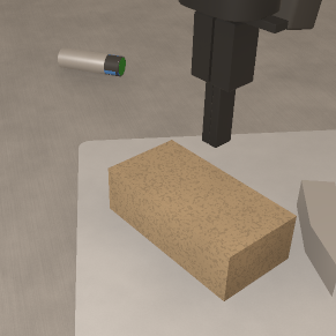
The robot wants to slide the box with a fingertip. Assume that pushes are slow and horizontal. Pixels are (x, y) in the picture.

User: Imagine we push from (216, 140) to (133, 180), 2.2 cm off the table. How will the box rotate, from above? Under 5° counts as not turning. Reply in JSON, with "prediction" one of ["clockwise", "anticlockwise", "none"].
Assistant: {"prediction": "anticlockwise"}
